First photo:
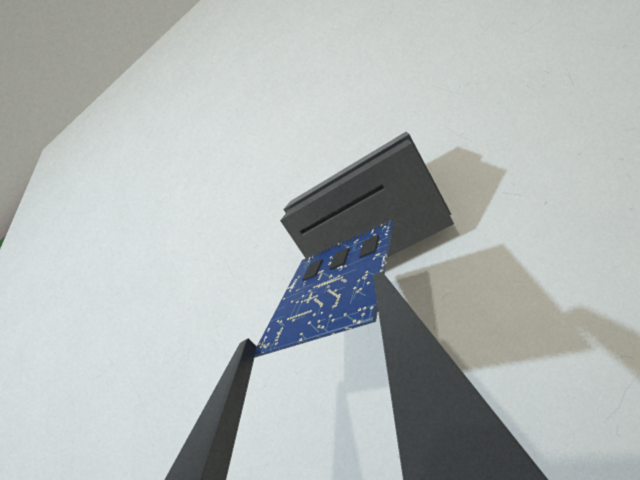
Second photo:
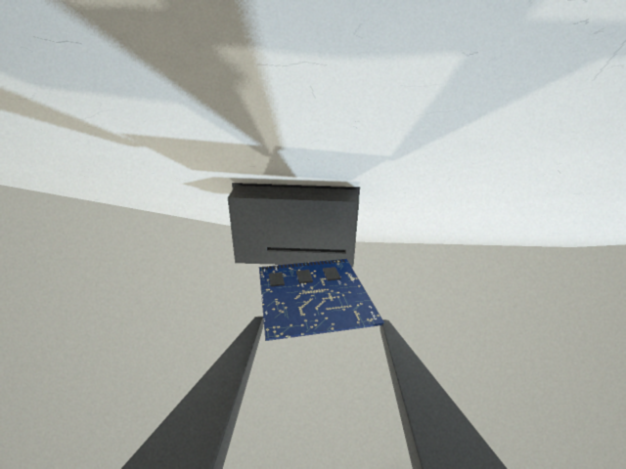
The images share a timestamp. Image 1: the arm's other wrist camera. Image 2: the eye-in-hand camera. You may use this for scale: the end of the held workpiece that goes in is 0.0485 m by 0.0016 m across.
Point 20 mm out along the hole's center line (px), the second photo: (304, 269)
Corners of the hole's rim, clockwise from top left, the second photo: (267, 247), (345, 250), (345, 253), (267, 250)
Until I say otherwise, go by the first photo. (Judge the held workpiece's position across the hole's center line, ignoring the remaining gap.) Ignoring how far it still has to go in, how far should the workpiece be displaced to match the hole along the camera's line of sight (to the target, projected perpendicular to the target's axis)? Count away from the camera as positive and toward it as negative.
-5.9 mm
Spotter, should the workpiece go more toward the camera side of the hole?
Yes
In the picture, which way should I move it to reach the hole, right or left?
left
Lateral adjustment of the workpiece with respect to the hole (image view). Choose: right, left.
Left
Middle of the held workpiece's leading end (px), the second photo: (303, 263)
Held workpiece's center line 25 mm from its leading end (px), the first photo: (331, 277)
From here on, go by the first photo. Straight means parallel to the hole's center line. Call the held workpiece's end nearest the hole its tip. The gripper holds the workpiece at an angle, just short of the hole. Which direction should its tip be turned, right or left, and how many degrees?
Left, 5 degrees
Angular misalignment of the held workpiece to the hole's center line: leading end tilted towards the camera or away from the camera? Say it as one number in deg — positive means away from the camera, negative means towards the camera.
-13
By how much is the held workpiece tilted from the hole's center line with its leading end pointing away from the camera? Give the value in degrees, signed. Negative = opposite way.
-13
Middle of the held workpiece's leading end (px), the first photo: (344, 242)
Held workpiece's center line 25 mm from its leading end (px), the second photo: (312, 288)
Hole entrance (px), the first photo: (340, 210)
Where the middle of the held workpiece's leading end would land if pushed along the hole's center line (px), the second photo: (306, 239)
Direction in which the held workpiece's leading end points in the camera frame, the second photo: [-0.21, -0.40, 0.89]
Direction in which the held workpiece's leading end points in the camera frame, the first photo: [0.24, -0.53, 0.81]
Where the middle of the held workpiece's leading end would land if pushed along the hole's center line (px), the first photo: (348, 223)
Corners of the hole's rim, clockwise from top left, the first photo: (300, 231), (382, 185), (384, 188), (302, 234)
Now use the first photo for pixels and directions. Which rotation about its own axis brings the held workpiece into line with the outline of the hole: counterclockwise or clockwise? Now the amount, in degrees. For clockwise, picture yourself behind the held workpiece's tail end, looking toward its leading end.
1 deg clockwise
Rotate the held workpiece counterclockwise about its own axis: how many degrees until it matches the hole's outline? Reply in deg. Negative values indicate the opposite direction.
-1
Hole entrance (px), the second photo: (306, 250)
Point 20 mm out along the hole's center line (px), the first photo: (337, 223)
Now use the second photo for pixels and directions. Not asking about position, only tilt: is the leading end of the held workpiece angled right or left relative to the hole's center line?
Left
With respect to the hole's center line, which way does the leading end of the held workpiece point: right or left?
Left
